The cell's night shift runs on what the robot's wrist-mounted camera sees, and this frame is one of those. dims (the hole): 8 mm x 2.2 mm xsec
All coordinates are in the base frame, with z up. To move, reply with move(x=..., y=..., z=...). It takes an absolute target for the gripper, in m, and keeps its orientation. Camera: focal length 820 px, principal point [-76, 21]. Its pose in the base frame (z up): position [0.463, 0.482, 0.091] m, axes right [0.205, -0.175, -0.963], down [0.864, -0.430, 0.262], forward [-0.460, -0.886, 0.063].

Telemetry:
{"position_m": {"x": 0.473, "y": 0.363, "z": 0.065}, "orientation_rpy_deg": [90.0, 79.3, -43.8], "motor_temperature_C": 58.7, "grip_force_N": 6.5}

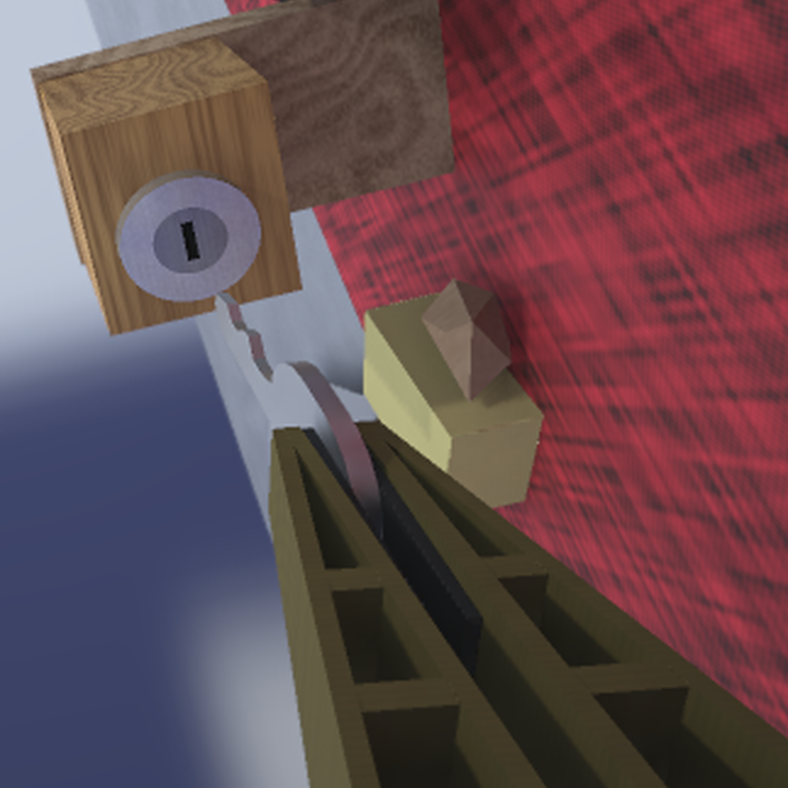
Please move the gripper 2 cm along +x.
move(x=0.493, y=0.363, z=0.065)
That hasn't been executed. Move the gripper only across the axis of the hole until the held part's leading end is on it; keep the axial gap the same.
move(x=0.472, y=0.364, z=0.065)
